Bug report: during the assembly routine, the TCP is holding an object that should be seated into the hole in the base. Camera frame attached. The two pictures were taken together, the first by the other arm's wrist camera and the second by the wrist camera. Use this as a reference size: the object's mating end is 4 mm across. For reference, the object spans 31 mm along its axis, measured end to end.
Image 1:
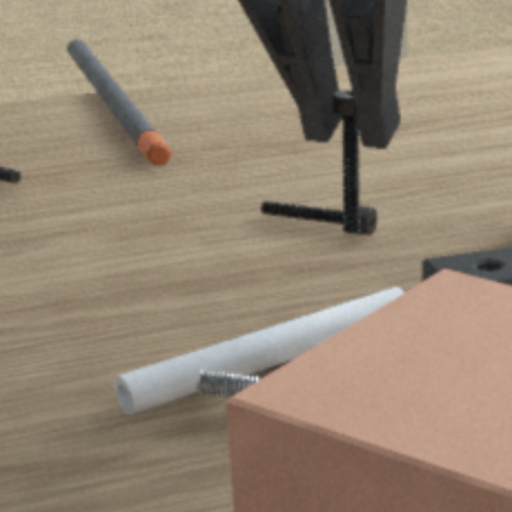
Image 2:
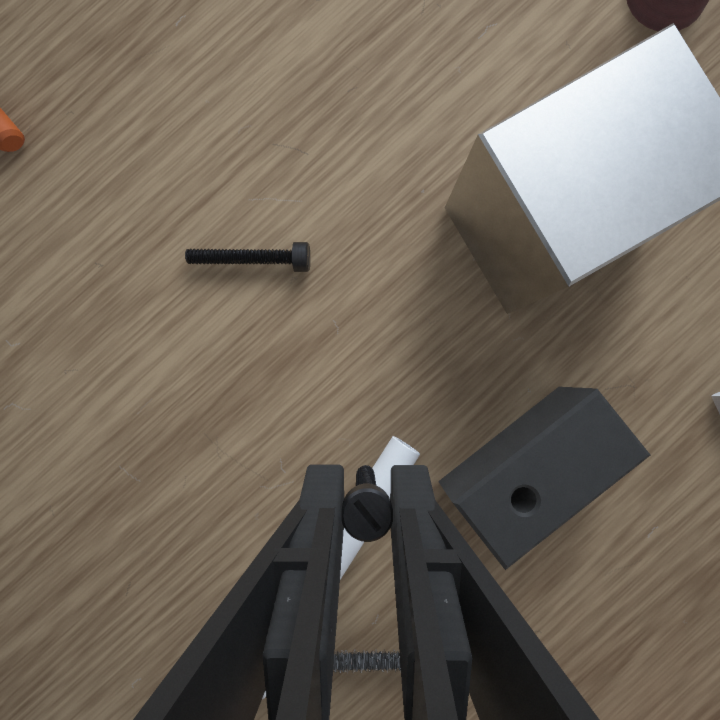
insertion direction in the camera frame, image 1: [-0.01, 0.89, 0.46]
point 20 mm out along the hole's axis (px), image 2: (565, 532)
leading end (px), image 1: (351, 231)

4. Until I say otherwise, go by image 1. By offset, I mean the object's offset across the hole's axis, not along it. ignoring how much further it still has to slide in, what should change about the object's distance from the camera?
make it closer

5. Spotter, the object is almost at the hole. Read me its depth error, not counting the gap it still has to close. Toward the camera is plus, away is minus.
-16.5 mm
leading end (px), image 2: (365, 474)
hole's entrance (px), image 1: (489, 264)
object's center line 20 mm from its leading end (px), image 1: (350, 144)
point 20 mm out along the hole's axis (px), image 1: (490, 176)

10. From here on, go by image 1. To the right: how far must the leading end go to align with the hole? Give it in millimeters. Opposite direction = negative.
30.1

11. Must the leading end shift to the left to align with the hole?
no
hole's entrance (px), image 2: (524, 500)
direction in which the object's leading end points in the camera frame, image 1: [-0.03, 0.90, 0.44]
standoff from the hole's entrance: 1.3 mm

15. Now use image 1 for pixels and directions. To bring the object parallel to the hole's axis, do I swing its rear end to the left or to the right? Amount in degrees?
1° left
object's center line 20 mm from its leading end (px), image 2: (366, 496)
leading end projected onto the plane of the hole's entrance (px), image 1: (351, 236)
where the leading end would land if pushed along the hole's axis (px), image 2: (365, 473)
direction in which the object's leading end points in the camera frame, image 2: [0.00, 0.06, 1.00]

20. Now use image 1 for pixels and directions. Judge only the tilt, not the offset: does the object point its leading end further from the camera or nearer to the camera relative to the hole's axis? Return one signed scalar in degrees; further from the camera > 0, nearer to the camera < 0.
-1

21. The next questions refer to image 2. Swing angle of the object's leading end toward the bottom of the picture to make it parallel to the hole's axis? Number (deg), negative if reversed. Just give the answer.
-1

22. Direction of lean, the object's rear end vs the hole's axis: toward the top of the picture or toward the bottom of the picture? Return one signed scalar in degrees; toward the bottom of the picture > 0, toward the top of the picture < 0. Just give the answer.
-1
